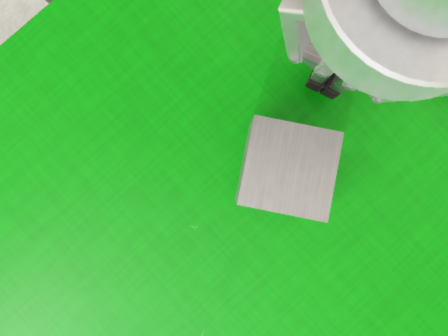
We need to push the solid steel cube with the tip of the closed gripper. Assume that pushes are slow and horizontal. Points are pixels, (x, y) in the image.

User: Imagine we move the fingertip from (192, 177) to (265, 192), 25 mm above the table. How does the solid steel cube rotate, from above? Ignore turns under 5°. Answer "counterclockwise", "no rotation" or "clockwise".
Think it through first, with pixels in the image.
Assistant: In the image, it goes mostly right.
The center of mass is at (284, 168).
The push's line passes below the center of mass.
Pushing right, below the center of mass, turns it counterclockwise.
Answer: counterclockwise
